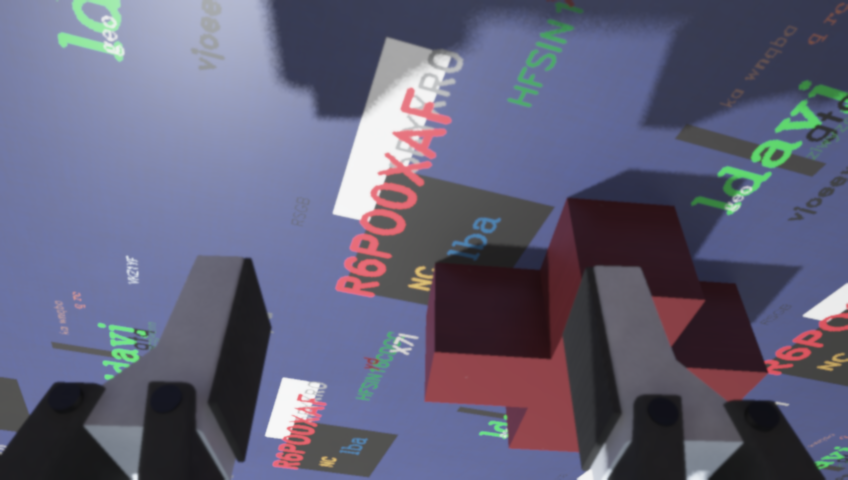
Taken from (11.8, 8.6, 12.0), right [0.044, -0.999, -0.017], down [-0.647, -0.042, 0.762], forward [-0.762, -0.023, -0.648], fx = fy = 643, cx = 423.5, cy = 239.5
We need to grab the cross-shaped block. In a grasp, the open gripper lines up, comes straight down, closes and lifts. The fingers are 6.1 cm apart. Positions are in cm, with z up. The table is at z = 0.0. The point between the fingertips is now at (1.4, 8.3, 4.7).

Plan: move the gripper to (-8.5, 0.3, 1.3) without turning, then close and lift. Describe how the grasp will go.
A finger hits the cross-shaped block on the way in.

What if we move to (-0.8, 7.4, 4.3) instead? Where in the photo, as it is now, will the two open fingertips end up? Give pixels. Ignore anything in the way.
(323, 338) and (592, 346)

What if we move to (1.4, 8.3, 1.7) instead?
(286, 186) and (555, 194)

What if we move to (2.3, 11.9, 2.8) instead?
(97, 187) and (397, 195)
